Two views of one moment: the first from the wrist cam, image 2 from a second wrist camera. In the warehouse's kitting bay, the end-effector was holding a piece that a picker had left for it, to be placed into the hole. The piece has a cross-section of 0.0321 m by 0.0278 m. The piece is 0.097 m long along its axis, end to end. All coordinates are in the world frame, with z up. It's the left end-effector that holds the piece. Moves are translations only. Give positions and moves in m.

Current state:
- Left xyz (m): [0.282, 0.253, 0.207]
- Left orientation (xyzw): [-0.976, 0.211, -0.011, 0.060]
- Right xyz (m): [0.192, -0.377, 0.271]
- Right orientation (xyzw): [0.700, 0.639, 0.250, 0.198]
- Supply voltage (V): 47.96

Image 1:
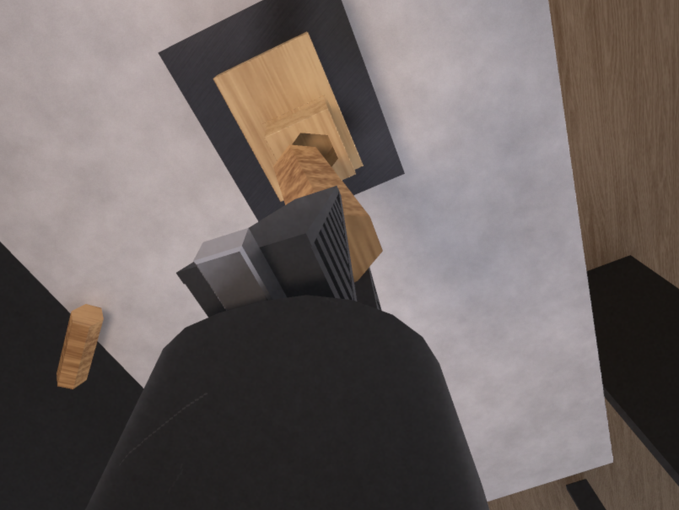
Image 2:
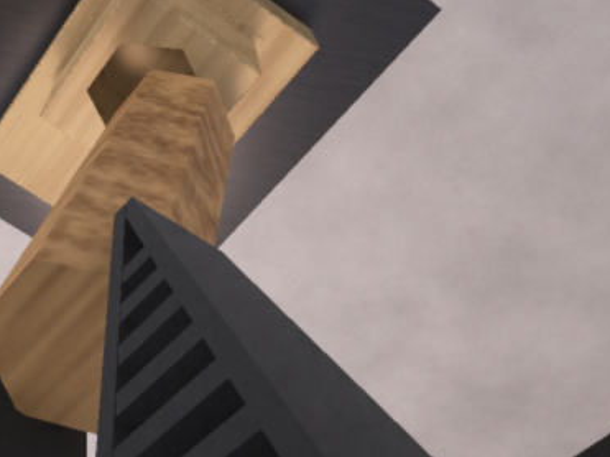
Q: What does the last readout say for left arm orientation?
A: [-0.976, 0.211, -0.011, 0.060]
